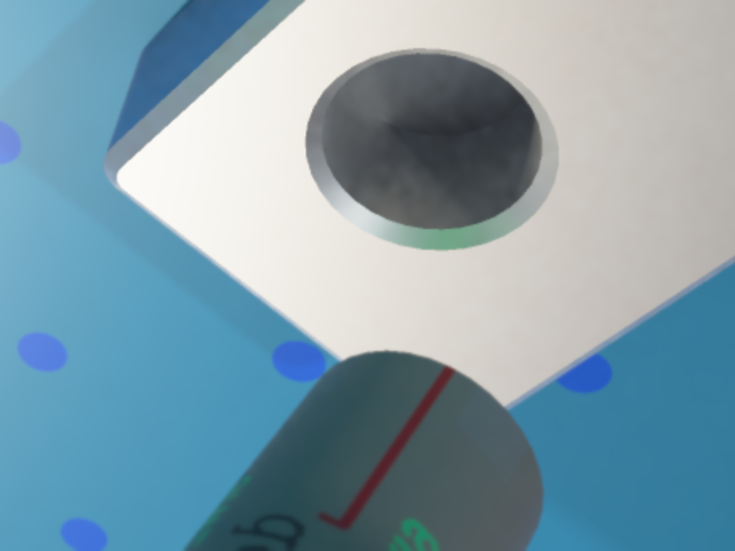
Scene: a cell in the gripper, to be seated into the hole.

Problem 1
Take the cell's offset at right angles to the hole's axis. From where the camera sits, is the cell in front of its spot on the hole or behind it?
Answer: in front
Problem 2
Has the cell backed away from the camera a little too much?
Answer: No
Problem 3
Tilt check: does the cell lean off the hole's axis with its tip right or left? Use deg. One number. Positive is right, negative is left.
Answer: 18
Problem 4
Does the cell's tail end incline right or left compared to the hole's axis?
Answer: left
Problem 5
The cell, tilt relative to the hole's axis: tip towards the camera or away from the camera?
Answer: away
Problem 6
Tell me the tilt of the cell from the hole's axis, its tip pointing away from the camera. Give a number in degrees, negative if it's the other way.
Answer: 9
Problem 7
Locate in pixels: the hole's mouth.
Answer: (429, 152)
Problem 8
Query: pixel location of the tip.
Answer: (420, 459)
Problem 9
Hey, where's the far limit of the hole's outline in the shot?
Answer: (424, 237)
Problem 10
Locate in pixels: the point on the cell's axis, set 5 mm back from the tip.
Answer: (388, 508)
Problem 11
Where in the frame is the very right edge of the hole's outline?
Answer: (542, 162)
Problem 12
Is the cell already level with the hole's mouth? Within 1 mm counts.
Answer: no
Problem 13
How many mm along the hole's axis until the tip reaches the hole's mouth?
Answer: 31.4 mm
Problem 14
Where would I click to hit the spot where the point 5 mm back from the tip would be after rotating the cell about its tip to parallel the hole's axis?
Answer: (417, 526)
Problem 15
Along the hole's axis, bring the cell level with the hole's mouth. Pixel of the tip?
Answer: (438, 142)
